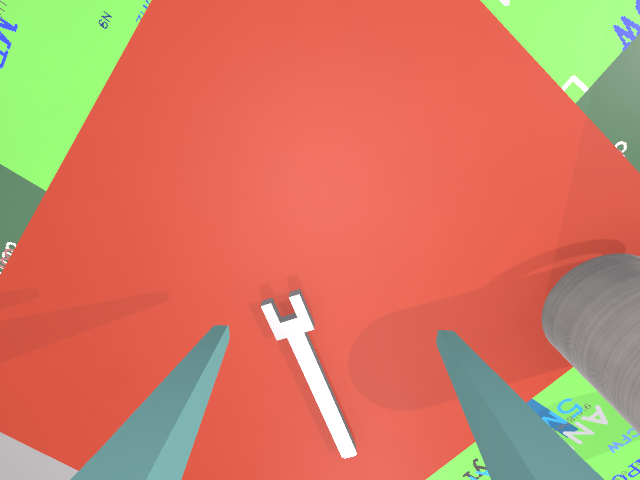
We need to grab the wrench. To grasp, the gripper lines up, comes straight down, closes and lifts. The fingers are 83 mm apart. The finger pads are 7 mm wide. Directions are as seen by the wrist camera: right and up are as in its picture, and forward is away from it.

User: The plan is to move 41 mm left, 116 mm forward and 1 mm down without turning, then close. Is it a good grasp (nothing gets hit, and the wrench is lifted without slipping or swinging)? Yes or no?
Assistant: No
